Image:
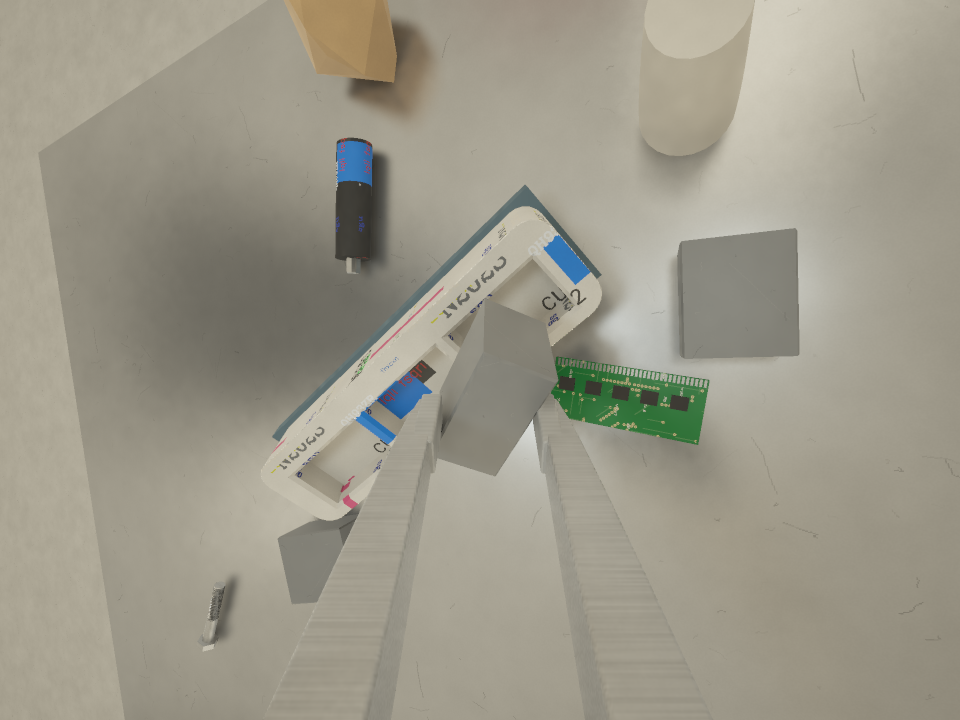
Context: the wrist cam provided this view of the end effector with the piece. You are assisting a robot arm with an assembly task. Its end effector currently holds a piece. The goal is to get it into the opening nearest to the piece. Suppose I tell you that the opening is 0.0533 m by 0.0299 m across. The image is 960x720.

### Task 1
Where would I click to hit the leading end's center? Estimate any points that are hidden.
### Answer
(489, 357)
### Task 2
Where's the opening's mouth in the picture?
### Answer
(510, 322)
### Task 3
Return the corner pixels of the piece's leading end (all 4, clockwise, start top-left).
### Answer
(485, 299), (542, 323), (493, 407), (442, 389)
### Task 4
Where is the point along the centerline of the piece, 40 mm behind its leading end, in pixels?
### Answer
(489, 415)
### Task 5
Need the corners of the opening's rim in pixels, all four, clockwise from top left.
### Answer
(447, 337), (533, 259), (575, 307), (490, 377)
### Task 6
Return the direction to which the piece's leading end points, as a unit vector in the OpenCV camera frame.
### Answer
[0.00, -0.54, 0.84]
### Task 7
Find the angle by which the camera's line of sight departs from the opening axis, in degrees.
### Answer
23 deg
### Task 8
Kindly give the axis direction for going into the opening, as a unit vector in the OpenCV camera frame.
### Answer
[-0.02, -0.46, 0.89]
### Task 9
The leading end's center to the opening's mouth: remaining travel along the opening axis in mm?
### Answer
15 mm
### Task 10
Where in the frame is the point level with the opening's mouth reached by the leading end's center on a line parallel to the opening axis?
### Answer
(489, 343)
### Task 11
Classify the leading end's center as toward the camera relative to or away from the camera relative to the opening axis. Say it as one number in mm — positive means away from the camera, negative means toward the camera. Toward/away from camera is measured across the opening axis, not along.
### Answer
9
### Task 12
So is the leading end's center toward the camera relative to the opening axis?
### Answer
No
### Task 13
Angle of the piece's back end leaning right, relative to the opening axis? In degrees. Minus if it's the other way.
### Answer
-2
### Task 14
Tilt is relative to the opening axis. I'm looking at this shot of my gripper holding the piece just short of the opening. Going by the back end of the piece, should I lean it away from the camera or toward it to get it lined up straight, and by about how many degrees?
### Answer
Toward the camera, 5°
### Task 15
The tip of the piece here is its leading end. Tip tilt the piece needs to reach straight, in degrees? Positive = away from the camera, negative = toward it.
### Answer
+5°
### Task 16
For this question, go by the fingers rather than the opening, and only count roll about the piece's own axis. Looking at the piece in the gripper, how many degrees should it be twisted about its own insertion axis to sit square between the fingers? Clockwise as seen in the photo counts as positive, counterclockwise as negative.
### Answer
-24°
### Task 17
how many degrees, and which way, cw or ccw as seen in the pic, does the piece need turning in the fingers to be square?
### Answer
24° ccw
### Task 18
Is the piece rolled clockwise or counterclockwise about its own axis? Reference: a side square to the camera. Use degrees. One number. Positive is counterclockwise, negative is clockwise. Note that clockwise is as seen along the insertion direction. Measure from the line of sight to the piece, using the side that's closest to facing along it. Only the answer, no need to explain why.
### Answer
-24
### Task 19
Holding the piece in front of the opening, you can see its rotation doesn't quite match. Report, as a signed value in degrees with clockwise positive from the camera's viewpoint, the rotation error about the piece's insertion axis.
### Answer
-22 degrees
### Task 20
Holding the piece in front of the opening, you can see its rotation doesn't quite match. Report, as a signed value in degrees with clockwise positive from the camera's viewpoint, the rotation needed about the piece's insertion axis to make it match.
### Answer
+22 degrees
